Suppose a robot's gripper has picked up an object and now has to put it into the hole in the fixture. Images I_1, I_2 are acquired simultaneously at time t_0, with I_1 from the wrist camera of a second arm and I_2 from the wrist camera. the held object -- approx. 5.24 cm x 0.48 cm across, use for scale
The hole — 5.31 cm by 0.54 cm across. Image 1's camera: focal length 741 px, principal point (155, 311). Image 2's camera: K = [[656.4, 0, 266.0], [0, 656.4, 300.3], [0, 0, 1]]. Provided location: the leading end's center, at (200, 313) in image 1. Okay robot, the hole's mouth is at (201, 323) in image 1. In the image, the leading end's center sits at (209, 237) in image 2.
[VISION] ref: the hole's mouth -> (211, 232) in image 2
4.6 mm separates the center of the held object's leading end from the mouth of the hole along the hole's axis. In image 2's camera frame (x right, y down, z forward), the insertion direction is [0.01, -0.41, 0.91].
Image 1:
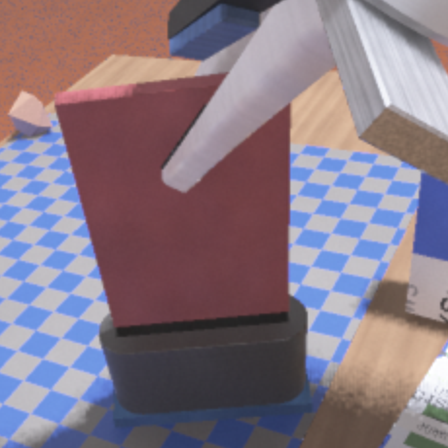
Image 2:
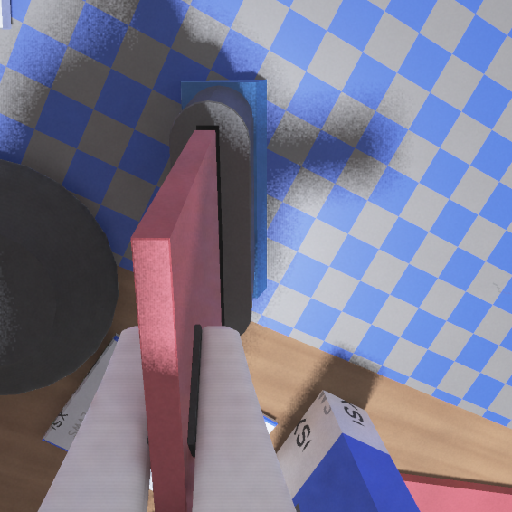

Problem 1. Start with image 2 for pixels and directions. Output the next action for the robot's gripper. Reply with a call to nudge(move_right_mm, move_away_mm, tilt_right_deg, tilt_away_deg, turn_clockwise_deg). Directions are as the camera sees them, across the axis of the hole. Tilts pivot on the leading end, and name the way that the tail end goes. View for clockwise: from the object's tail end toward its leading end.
nudge(0.1, -0.1, 0, 0, 0)
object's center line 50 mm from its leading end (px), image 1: (183, 184)
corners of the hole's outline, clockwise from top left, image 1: (116, 323), (287, 308), (289, 322), (115, 337)
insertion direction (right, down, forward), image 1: [0.13, 0.64, 0.75]
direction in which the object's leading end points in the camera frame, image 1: [0.13, 0.65, 0.75]
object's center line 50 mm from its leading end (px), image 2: (186, 327)
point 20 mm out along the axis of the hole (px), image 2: (203, 259)
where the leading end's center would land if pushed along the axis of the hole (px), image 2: (210, 232)
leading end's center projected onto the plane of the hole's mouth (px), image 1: (201, 323)
